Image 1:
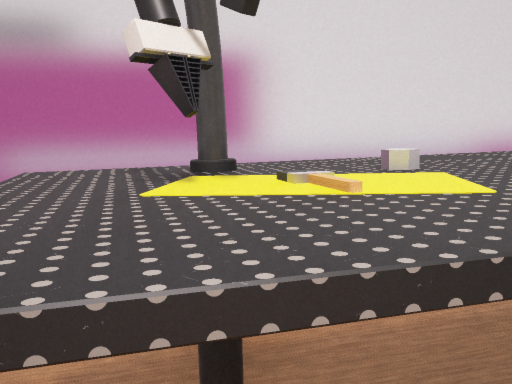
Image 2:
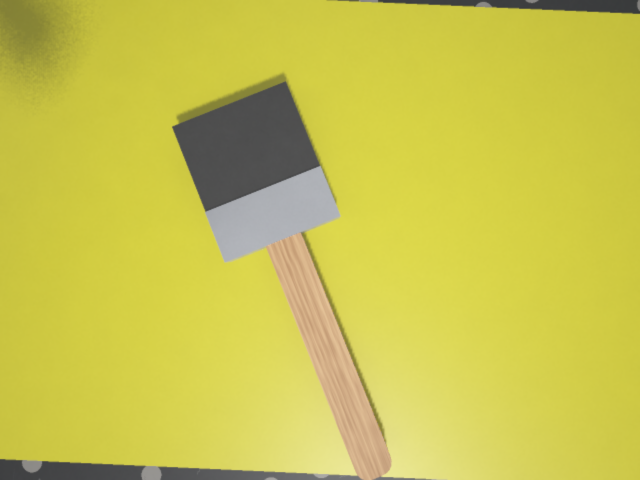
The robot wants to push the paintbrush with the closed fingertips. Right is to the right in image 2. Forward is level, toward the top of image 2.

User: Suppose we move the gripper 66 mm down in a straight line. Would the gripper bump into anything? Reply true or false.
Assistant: false
